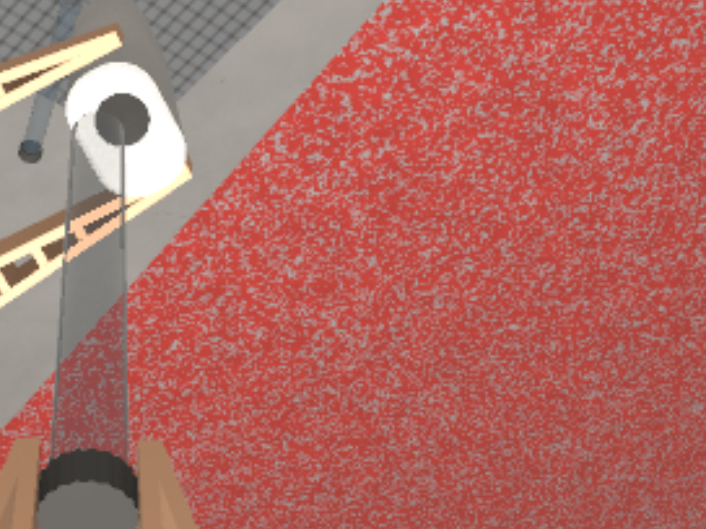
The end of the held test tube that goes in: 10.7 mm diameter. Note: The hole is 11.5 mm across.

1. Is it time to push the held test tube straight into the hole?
Not yet. Swing the held test tube's rear end 12° toward the top of the picture, pivoting on its leading end. Shift the held test tube 5.0 mm to the right. Then slide it straight in.
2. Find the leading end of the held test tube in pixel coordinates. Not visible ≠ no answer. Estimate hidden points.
(98, 133)
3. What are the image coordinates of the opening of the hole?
(122, 120)
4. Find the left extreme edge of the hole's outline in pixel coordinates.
(94, 120)
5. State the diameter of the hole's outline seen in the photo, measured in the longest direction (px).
56 px
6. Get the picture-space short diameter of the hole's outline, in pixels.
54 px
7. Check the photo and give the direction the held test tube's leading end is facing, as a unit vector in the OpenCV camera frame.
[0.02, -0.58, 0.81]
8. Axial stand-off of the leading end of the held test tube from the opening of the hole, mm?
Can't tell exactly from nearly end-on: roughly 0 to 24 mm. A side view would settle it.
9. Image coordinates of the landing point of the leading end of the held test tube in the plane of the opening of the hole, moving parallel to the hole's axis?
(98, 121)
